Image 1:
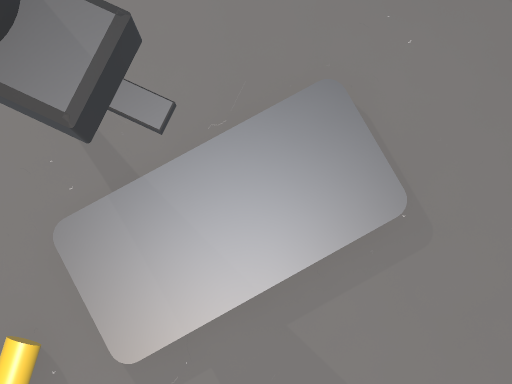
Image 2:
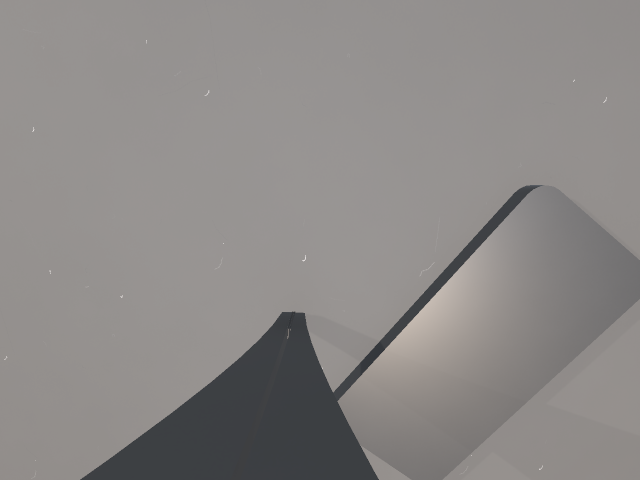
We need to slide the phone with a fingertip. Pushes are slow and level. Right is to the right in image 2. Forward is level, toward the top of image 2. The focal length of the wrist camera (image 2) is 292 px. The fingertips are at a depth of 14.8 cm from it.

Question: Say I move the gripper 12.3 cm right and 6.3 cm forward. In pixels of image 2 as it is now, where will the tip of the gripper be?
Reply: [561, 191]

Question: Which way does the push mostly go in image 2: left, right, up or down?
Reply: right

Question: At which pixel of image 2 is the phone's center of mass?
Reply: [474, 348]

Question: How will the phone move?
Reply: It slides, and turns clockwise by about 10° (seen from above).
